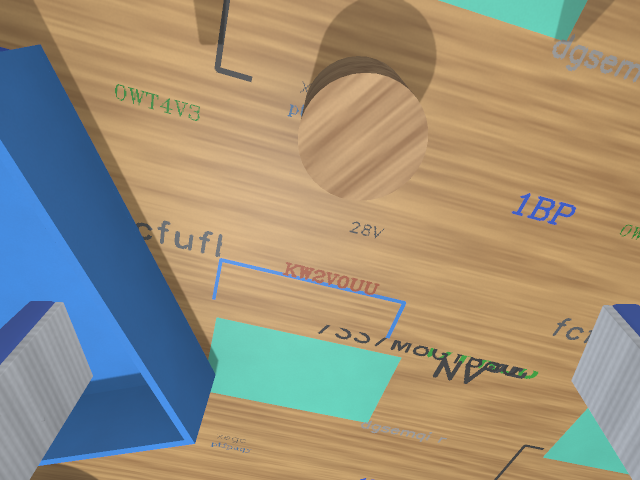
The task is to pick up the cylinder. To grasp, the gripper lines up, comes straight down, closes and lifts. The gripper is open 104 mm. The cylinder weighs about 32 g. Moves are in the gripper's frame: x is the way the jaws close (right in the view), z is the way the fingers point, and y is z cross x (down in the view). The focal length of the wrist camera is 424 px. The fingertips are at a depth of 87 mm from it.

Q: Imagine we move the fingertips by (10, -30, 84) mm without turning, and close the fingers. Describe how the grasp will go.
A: It's held firmly, and lifts cleanly.
